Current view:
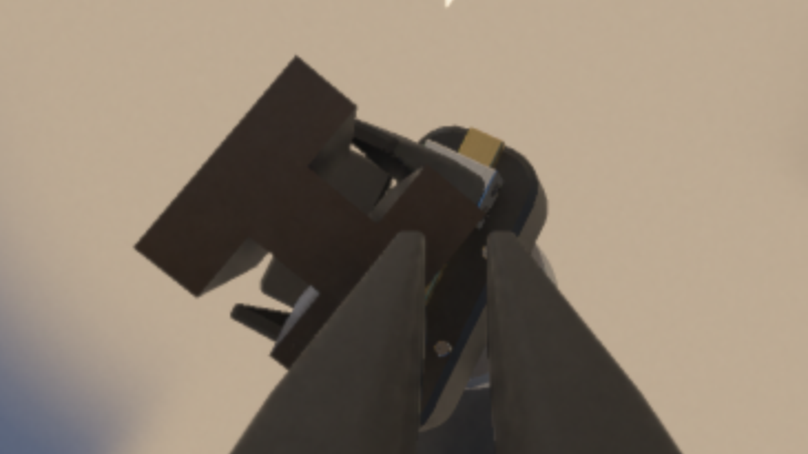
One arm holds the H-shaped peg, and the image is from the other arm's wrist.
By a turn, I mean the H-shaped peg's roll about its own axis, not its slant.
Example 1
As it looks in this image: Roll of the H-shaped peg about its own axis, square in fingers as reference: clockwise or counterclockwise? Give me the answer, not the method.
Clockwise
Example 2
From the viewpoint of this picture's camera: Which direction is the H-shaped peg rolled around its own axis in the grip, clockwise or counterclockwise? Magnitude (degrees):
Clockwise, 13°
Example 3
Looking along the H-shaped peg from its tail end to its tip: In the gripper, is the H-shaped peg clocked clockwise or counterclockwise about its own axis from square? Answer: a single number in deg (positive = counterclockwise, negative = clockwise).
13
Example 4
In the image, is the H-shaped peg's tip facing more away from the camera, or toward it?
Toward
